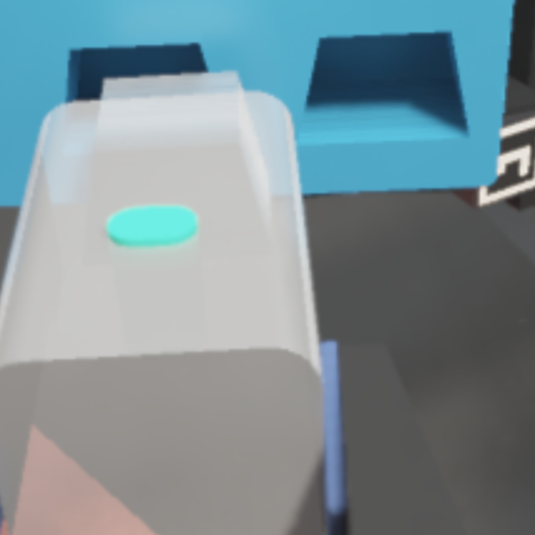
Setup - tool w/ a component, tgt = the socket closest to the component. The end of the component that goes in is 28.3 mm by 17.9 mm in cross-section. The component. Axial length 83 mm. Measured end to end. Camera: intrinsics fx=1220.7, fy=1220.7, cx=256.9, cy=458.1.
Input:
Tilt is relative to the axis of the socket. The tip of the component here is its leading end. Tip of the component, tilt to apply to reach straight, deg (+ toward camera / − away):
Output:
2°
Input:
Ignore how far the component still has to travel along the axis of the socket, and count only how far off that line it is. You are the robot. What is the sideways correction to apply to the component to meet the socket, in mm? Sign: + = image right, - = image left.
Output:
-6.2 mm
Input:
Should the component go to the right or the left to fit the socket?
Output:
It should go to the left.
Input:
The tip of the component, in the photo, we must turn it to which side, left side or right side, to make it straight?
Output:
right
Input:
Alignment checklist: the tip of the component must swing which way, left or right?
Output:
right
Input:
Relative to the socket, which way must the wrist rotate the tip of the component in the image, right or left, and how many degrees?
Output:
Right, 2 degrees
